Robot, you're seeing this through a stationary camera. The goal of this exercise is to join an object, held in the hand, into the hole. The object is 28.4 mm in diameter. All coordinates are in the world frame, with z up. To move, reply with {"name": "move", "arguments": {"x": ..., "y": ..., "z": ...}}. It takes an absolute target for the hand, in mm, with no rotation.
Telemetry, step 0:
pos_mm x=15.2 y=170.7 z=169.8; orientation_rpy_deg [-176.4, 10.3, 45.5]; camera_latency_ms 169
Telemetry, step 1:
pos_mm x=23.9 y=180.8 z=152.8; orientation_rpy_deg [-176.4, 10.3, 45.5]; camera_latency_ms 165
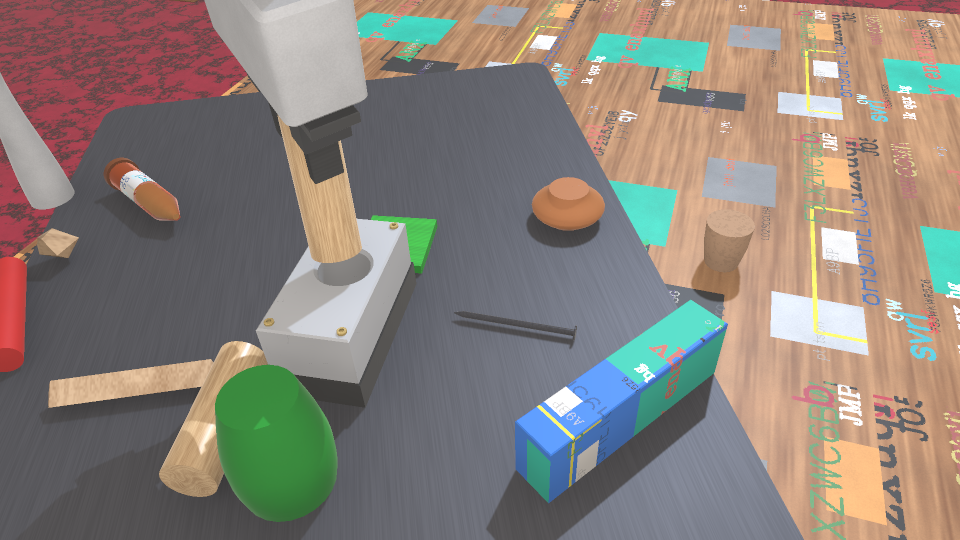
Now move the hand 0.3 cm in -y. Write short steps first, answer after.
Now at x=23.9 y=180.8 z=152.8
Move by x=0.0 y=-3.0 z=0.0
x: 23.9 + 0.0 = 23.9
y: 180.8 - 3.0 = 177.8
z: 152.8 + 0.0 = 152.8
=> {"name": "move", "arguments": {"x": 23.9, "y": 177.8, "z": 152.8}}
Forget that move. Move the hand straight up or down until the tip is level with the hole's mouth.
{"name": "move", "arguments": {"x": 23.9, "y": 180.8, "z": 139.7}}
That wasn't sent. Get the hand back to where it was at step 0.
{"name": "move", "arguments": {"x": 15.2, "y": 170.7, "z": 169.8}}
